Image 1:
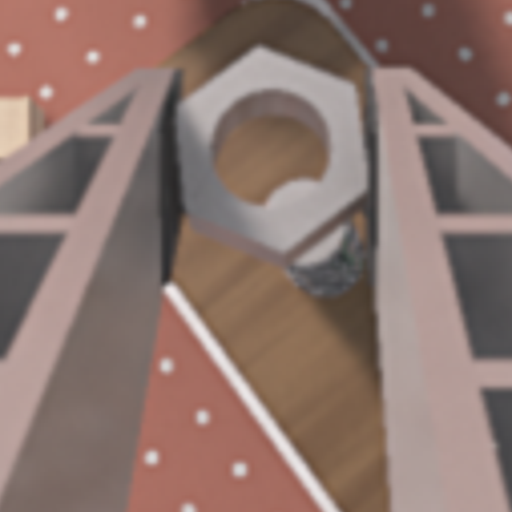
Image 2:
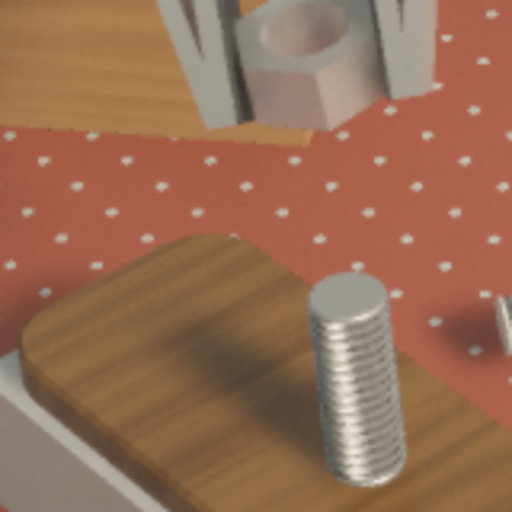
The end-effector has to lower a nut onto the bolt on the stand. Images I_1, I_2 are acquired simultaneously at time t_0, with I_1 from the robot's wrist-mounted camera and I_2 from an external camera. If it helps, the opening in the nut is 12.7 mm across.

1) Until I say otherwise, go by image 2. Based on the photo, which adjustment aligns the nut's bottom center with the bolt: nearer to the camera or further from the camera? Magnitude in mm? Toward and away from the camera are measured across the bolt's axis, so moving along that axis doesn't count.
1 mm nearer
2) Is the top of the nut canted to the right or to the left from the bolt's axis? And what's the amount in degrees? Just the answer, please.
5.8° left
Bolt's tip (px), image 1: [304, 222]
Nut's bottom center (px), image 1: [273, 170]
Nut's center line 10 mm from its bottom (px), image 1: [271, 147]
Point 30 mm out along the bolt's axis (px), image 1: [276, 176]
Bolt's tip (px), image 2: [347, 295]
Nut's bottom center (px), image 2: [319, 87]
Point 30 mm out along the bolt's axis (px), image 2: [326, 125]
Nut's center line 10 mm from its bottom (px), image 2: [305, 30]
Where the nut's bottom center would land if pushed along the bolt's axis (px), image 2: [344, 293]
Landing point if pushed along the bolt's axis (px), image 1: [307, 226]
